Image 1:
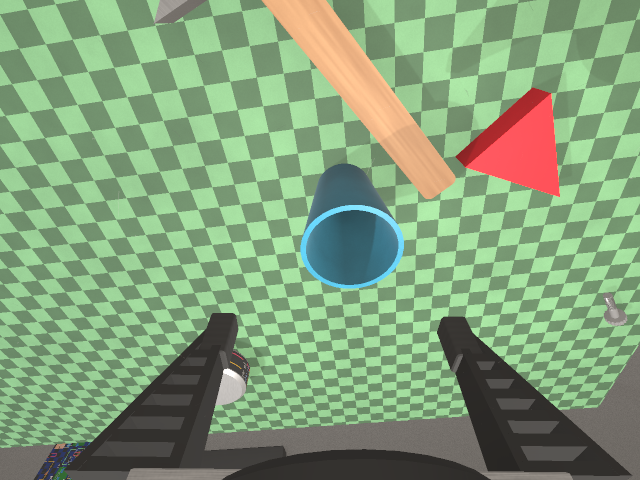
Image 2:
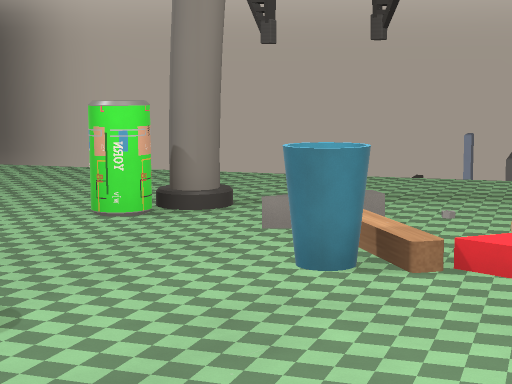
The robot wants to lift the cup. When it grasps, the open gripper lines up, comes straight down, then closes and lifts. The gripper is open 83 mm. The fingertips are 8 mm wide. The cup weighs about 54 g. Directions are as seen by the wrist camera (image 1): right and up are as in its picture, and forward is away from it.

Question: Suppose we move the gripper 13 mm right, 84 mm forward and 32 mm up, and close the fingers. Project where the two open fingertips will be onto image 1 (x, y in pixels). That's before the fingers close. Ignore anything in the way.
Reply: (289, 242) and (412, 244)

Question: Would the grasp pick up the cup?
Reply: Yes
